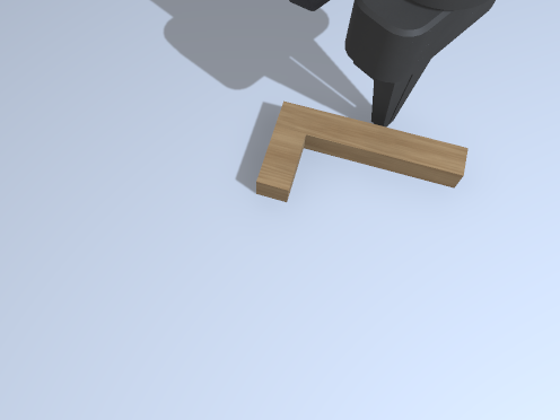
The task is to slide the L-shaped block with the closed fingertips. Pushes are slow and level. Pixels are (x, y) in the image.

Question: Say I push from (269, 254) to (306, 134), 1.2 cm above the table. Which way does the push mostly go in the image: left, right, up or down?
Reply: up

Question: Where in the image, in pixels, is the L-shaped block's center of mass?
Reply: (346, 149)

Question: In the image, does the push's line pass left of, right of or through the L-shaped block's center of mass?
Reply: Left of it

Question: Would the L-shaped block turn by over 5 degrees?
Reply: Yes.
